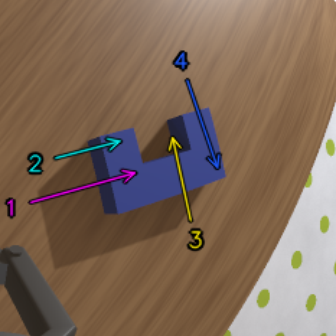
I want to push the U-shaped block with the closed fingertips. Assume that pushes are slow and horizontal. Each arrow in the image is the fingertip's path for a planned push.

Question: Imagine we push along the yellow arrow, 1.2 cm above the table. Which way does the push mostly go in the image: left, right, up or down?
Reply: up

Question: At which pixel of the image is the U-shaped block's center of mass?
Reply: (161, 164)

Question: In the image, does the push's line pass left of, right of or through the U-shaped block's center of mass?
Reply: Right of it

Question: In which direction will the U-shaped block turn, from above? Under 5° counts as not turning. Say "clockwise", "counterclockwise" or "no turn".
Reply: counterclockwise
